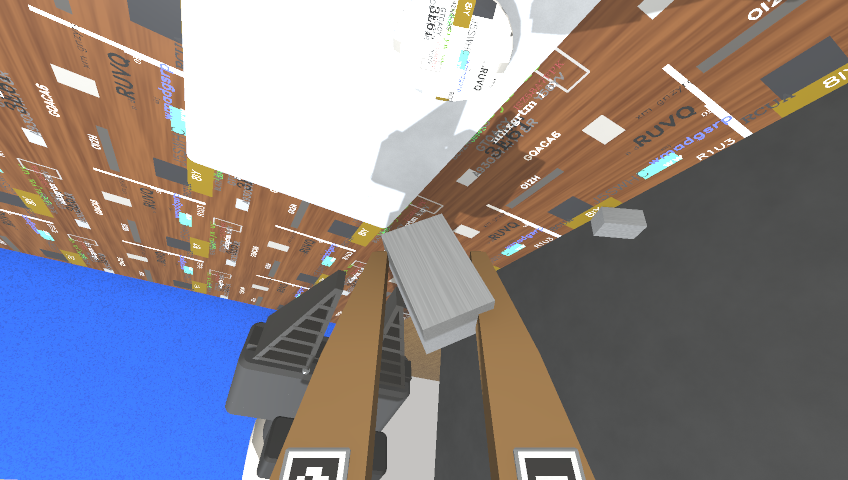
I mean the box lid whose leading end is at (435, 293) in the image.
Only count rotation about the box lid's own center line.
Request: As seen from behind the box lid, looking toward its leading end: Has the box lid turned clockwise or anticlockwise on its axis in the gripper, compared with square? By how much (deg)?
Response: Anticlockwise, 22°
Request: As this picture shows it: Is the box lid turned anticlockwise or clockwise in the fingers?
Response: Anticlockwise
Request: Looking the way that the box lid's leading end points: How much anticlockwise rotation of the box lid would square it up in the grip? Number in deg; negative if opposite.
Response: -22
